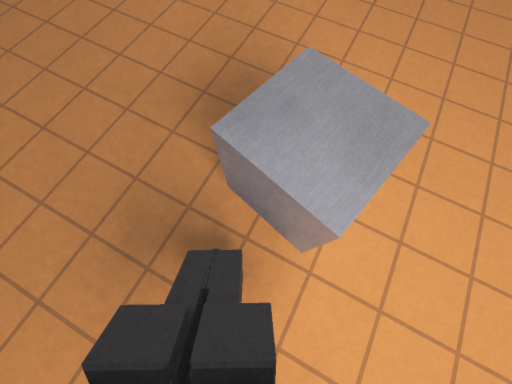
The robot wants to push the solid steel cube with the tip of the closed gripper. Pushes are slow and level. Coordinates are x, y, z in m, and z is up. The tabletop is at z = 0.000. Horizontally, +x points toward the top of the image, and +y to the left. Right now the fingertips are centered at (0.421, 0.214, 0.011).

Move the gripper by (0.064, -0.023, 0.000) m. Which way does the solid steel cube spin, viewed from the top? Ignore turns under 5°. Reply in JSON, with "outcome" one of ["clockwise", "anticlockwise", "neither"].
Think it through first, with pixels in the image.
The push goes from (216, 262) to (260, 152).
In the image, it goes mostly up.
The center of mass is at (304, 162). Projected to the push's height, it's at (297, 177).
The push's line passes left of the center of mass.
Pushing up, left of the center of mass, turns it clockwise.
Answer: {"outcome": "clockwise"}
